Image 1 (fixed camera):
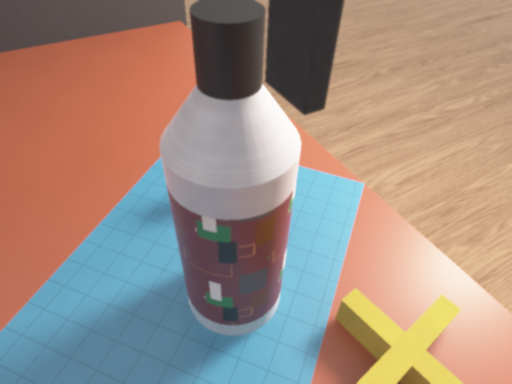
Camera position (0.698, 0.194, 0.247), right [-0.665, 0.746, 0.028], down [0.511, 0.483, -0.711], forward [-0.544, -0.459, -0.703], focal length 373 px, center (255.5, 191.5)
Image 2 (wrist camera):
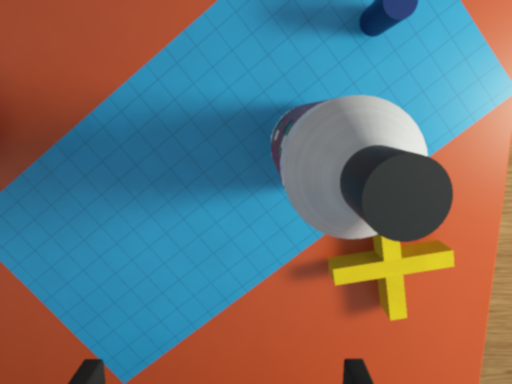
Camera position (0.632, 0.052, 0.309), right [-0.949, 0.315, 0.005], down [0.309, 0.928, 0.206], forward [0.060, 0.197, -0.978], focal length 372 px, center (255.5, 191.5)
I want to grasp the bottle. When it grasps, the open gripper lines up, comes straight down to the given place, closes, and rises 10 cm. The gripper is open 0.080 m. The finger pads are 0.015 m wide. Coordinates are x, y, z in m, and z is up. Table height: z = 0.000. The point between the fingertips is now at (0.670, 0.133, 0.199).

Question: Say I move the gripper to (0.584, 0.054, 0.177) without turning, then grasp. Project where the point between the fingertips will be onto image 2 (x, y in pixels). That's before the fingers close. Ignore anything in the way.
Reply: (389, 73)

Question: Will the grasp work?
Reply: No

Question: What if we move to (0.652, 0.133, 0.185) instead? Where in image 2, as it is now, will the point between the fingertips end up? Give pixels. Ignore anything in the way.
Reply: (273, 341)

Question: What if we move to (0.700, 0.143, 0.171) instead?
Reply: (170, 374)

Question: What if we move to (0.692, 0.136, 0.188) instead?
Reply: (174, 383)

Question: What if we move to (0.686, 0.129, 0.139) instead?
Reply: (200, 300)
